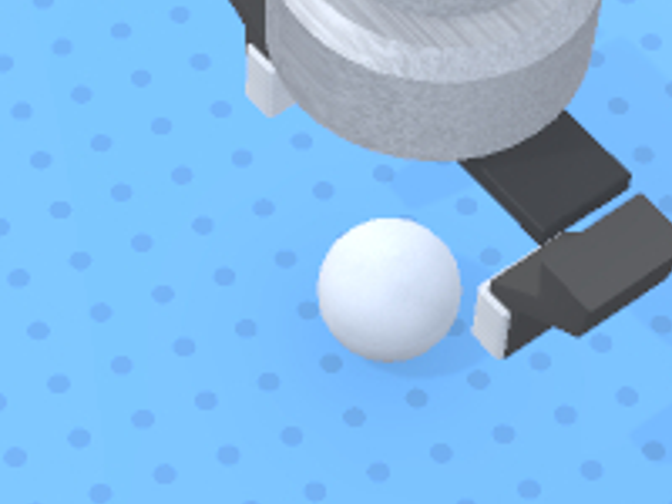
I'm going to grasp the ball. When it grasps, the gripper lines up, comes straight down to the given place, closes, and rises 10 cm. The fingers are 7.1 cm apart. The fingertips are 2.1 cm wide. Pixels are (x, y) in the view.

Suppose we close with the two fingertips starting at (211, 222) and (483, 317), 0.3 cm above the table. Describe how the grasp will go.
It's held firmly, and lifts cleanly.
